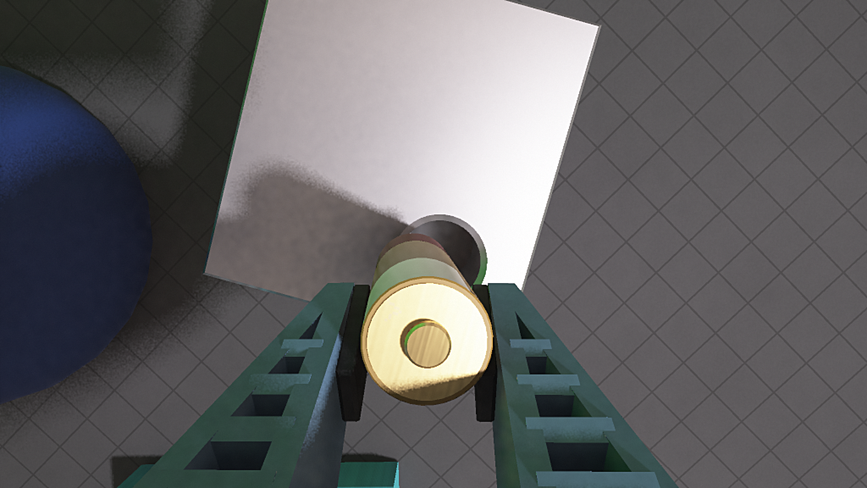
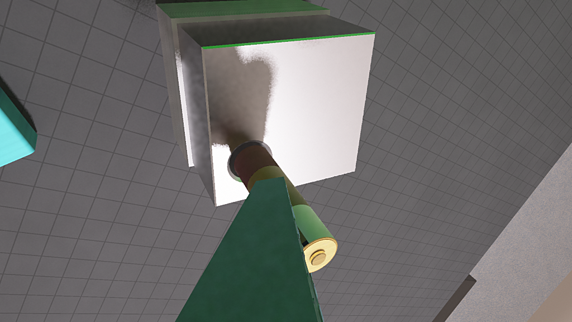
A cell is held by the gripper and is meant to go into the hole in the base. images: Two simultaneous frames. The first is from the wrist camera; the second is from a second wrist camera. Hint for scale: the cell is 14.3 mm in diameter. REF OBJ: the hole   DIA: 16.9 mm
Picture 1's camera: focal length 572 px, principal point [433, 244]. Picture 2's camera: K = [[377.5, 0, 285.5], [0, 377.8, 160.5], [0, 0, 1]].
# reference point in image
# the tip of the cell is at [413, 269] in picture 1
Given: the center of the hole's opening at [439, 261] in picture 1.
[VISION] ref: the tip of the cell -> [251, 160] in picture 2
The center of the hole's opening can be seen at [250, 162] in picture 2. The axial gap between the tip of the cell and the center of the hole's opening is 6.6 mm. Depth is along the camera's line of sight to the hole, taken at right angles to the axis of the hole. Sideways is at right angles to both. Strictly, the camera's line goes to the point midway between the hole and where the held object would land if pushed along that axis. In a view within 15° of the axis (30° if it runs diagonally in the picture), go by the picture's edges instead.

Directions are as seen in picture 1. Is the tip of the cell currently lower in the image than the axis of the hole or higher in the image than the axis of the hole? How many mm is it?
0.6 mm lower
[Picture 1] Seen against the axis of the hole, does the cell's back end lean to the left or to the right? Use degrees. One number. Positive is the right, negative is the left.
5
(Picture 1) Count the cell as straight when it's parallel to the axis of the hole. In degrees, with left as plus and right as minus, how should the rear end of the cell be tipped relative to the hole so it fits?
+5°
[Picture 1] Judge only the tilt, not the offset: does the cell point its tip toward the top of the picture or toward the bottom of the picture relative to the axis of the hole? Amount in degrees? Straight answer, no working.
1° up
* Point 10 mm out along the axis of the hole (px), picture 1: [439, 269]
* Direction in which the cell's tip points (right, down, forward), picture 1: [-0.07, -0.11, 0.99]
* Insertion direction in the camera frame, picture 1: [0.02, -0.10, 0.99]
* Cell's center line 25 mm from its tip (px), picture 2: [279, 201]
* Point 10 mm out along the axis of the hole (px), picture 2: [259, 174]
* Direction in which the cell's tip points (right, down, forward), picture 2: [-0.44, -0.55, 0.71]
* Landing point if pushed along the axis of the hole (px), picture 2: [245, 152]
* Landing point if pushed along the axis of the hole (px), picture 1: [415, 265]
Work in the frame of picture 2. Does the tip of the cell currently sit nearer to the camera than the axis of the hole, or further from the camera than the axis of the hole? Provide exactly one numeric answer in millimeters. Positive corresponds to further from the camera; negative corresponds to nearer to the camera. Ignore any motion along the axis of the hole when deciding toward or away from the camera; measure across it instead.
-5.1
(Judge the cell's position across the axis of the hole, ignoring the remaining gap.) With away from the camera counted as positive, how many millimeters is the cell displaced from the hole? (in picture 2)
-5.1 mm
